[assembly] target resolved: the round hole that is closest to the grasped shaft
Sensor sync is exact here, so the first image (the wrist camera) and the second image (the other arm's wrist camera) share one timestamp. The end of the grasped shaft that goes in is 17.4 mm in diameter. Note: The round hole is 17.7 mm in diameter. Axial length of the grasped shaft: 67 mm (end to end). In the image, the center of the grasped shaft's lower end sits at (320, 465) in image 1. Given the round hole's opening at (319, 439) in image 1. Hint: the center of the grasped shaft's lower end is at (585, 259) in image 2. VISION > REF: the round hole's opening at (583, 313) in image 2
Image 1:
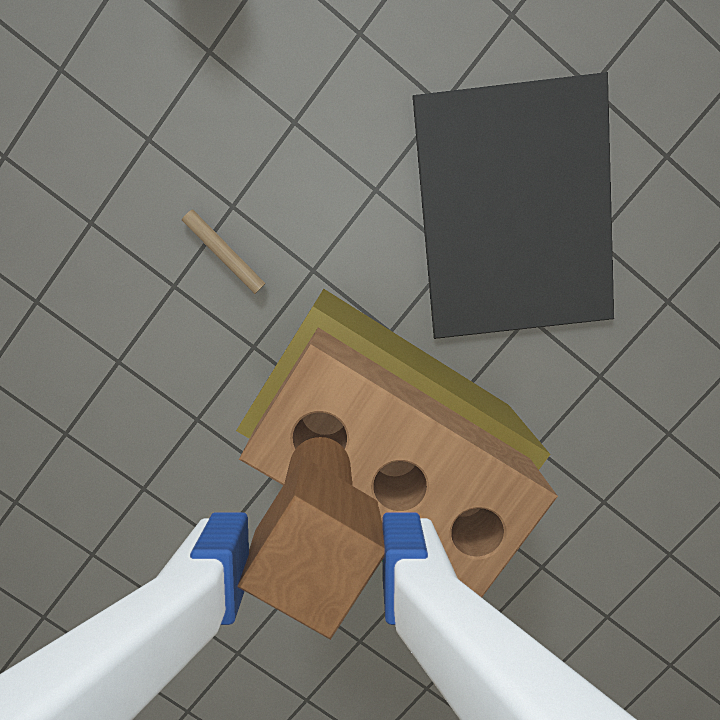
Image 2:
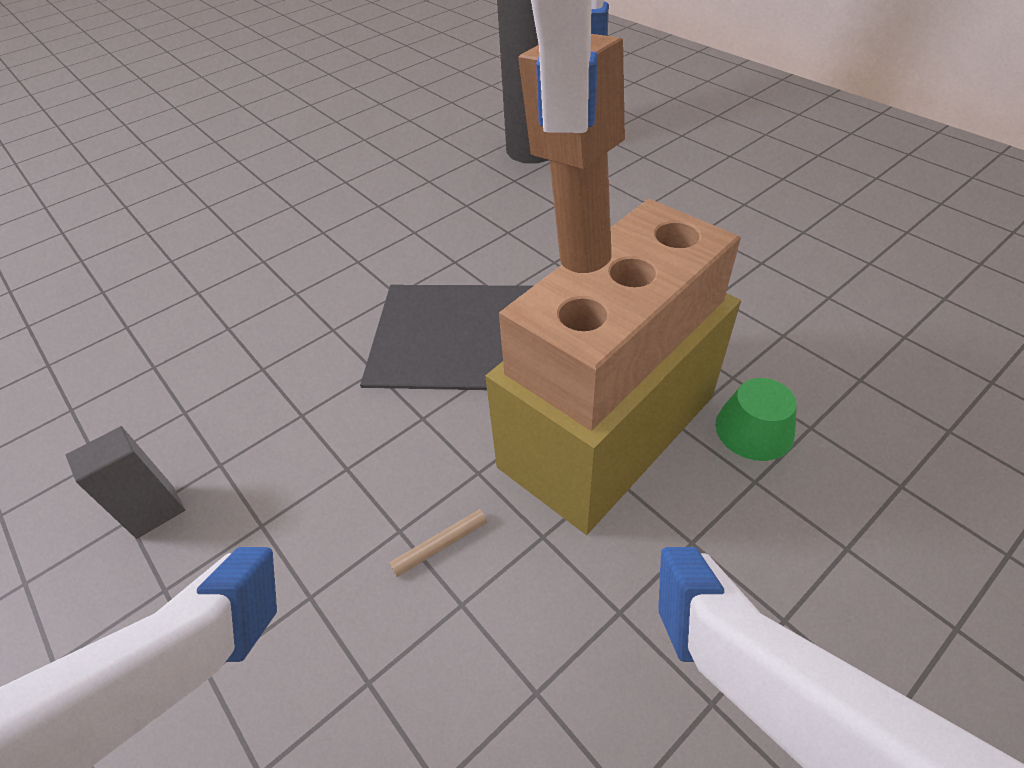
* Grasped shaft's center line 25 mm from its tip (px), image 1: (318, 493)
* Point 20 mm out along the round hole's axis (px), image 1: (315, 462)
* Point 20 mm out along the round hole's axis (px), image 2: (585, 269)
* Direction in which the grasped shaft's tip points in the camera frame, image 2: [0.14, 0.69, 0.71]
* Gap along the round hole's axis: 23 mm
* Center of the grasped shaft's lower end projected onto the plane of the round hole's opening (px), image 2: (583, 310)
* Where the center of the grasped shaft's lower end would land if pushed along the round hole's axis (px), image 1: (324, 439)
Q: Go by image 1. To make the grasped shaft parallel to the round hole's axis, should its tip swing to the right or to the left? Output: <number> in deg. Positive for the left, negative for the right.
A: -1
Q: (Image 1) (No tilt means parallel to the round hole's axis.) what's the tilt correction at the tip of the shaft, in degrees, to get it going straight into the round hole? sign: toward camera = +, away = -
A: +6°
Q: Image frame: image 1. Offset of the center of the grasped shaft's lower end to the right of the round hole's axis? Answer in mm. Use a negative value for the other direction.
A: 2
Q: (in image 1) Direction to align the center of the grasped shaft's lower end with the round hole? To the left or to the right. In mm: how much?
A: 2 mm left
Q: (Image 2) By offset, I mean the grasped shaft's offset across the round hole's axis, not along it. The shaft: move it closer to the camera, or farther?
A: Closer
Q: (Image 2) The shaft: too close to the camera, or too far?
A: Too far
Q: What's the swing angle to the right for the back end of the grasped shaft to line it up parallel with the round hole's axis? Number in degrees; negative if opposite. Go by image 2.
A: 6
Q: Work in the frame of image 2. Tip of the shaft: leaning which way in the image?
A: Right
